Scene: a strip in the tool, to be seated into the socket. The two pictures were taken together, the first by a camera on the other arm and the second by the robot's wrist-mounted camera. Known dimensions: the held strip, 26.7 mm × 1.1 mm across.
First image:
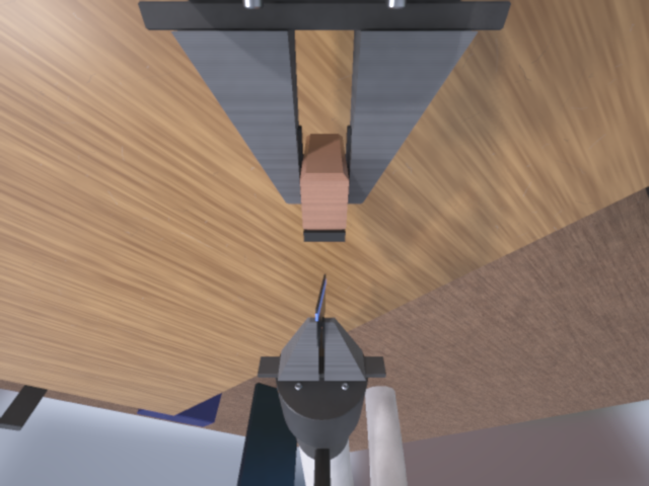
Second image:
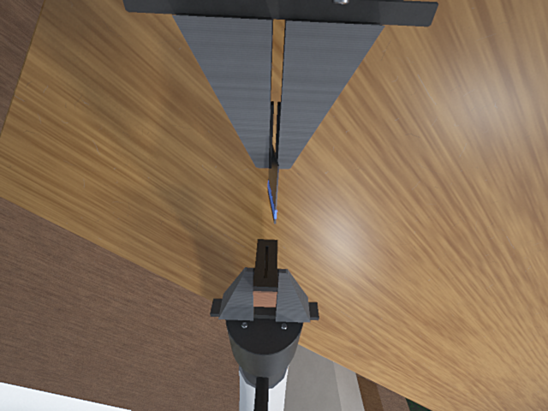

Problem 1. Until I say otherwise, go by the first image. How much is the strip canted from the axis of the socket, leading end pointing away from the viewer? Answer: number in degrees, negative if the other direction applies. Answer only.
+2
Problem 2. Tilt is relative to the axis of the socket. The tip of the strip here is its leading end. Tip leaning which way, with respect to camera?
Away from the camera.
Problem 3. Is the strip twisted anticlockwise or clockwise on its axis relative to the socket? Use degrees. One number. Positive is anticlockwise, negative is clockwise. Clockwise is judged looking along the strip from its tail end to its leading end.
+10
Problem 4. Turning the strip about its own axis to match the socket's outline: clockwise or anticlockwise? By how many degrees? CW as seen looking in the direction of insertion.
Clockwise, 10°
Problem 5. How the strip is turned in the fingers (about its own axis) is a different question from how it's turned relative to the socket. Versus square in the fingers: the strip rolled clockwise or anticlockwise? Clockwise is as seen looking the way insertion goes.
Anticlockwise
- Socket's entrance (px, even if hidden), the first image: (324, 212)
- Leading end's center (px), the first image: (320, 290)
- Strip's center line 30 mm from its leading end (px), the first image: (321, 323)
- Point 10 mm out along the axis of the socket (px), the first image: (324, 230)
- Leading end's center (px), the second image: (271, 206)
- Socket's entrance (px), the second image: (266, 260)
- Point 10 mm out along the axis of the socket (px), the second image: (266, 252)
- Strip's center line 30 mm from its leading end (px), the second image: (273, 161)
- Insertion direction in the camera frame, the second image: [-0.04, 0.76, 0.65]
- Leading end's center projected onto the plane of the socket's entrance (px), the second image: (269, 261)
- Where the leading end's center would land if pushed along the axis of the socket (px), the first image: (320, 213)
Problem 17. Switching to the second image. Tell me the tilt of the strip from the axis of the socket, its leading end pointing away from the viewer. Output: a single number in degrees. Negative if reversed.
+2
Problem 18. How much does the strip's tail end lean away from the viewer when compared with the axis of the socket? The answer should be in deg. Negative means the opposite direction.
-2
